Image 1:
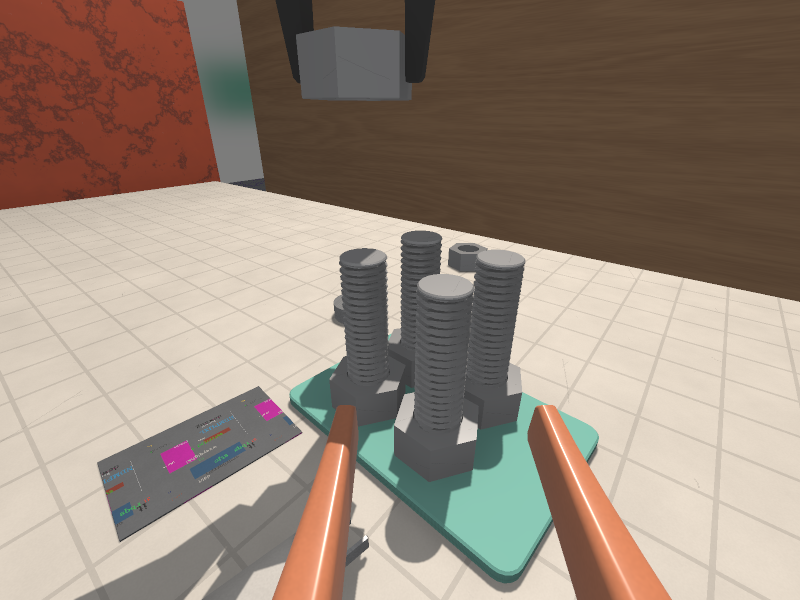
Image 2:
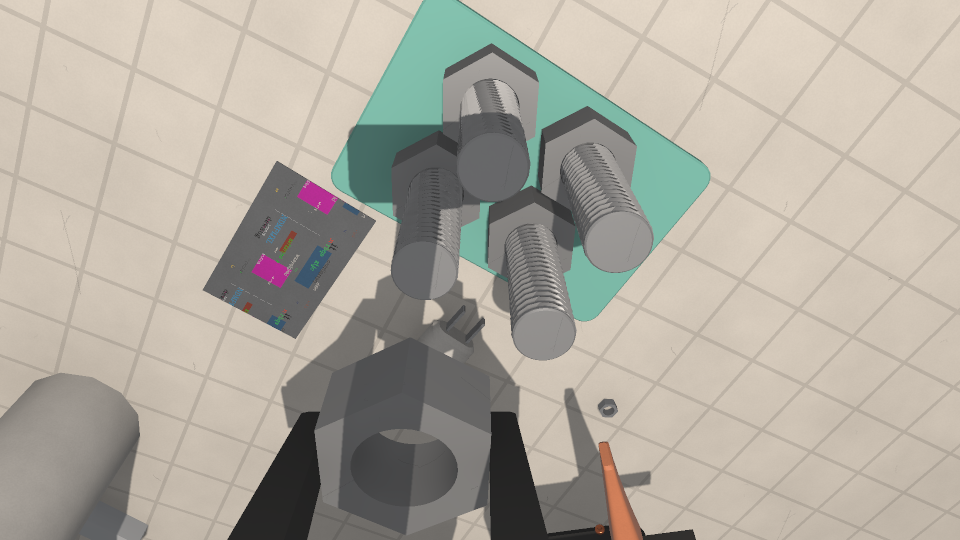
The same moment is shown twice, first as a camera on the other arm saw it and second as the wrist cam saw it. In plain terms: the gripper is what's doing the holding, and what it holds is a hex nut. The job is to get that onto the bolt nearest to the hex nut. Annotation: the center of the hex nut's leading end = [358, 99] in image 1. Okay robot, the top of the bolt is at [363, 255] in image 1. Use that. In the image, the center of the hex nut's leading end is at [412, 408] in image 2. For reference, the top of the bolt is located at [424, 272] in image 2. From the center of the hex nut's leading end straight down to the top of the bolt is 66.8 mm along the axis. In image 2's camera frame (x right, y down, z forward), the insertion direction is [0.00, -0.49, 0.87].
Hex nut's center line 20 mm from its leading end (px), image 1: [356, 39]
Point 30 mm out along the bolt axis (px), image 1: [360, 192]
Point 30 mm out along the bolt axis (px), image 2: [416, 321]
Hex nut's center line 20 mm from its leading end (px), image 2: [404, 468]
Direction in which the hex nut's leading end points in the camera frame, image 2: [0.00, -0.49, 0.87]
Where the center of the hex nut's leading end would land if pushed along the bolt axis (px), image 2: [429, 277]
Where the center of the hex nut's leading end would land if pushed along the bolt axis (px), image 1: [365, 257]
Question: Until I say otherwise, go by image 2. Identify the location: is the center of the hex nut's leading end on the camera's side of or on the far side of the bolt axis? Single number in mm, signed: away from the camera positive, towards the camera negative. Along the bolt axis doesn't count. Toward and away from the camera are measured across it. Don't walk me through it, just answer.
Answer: 2
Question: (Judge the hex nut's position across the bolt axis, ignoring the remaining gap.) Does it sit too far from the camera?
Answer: Yes.
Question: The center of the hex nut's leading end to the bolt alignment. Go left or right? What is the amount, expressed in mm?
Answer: Left, 2 mm
